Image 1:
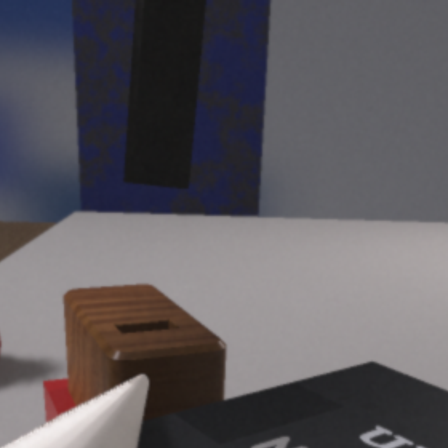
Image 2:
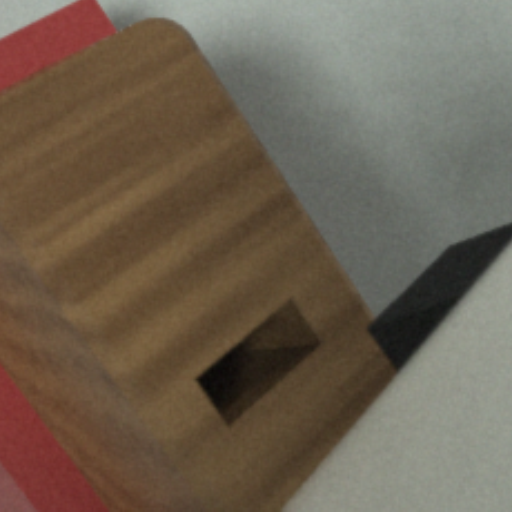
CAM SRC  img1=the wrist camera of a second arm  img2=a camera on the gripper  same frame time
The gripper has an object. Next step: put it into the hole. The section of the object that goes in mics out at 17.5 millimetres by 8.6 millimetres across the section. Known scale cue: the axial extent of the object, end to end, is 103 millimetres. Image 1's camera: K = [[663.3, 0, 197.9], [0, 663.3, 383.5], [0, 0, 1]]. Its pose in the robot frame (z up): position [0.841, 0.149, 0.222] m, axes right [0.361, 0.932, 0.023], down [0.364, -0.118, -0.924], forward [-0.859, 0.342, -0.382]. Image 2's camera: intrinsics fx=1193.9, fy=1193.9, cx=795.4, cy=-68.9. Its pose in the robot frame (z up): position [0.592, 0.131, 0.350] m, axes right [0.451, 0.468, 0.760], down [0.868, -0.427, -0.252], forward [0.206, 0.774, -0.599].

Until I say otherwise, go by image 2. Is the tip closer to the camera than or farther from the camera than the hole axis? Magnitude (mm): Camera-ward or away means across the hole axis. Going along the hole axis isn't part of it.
1.5 mm farther

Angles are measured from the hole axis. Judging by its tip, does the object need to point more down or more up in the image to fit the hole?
up

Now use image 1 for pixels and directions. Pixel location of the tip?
[155, 185]

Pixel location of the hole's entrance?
[146, 326]

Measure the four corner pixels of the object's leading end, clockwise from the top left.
[123, 182], [131, 183], [188, 189], [178, 188]

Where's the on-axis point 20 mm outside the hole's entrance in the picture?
[146, 262]

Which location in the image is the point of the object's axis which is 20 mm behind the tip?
[161, 113]

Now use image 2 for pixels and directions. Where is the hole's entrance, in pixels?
[262, 360]

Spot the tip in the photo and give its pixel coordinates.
[426, 310]

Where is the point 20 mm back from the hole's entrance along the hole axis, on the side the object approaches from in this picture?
[330, 355]

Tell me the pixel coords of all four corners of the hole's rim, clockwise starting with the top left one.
[196, 379], [292, 299], [322, 343], [230, 426]

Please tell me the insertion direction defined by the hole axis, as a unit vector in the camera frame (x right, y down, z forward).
[-0.76, 0.25, 0.60]

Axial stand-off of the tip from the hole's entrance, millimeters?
41.9 mm

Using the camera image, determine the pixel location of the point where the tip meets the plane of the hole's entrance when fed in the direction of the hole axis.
[273, 327]

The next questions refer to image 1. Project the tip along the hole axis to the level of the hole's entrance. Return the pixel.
[156, 322]

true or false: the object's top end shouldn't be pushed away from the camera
true

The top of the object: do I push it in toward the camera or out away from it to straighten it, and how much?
In toward the camera, 6 degrees

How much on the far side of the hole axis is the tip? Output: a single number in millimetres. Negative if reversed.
4.1

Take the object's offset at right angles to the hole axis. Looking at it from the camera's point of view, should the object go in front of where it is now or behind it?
front
